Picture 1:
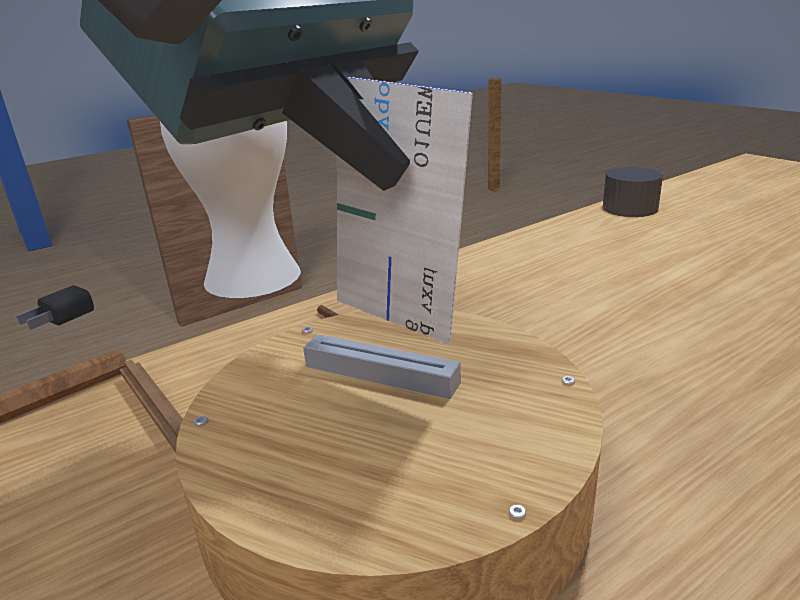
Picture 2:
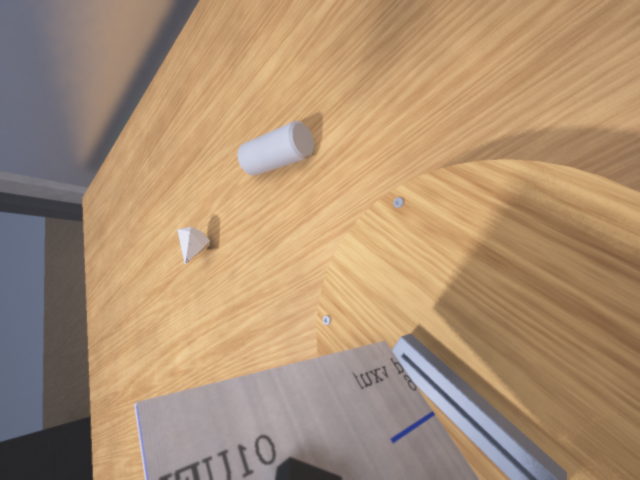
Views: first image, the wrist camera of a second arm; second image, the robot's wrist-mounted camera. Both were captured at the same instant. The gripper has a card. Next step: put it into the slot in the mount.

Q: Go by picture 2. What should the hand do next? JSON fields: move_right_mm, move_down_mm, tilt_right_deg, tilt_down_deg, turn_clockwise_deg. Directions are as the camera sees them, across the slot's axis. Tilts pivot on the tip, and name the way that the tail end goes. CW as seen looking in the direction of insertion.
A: {"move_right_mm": 4.9, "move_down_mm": 3.6, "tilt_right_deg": 6, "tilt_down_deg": 0, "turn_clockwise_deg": -12}
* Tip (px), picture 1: (390, 321)
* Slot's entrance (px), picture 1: (379, 353)
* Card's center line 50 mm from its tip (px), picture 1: (395, 193)
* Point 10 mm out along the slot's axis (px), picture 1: (377, 331)
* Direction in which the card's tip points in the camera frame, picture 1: [-0.04, 0.90, 0.43]
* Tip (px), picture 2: (431, 410)
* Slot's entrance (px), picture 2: (460, 410)
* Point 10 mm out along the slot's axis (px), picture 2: (452, 420)
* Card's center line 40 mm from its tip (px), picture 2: (358, 457)
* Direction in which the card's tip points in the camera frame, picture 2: [0.70, 0.09, 0.70]
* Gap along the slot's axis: 16 mm
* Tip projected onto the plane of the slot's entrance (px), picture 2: (446, 397)
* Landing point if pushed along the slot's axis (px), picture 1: (393, 356)
